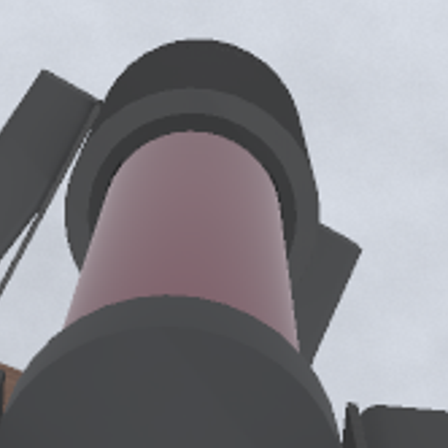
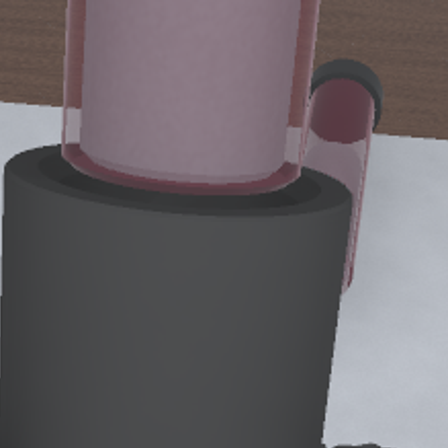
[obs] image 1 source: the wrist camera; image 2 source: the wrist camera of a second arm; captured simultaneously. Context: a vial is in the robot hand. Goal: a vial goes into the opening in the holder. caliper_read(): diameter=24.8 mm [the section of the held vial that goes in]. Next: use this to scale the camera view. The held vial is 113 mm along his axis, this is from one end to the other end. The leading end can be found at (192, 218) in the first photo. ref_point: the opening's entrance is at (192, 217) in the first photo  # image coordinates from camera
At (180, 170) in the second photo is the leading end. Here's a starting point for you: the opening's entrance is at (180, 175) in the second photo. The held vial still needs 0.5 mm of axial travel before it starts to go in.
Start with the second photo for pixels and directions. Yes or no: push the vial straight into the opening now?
Yes. It's lined up and straight, so push it straight in.
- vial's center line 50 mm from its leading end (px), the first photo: (184, 307)
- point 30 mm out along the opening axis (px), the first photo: (187, 266)
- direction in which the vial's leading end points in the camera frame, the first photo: [-0.01, -0.31, 0.95]
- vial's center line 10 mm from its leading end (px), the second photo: (188, 70)
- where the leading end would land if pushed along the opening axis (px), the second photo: (180, 175)
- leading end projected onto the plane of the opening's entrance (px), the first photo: (192, 217)
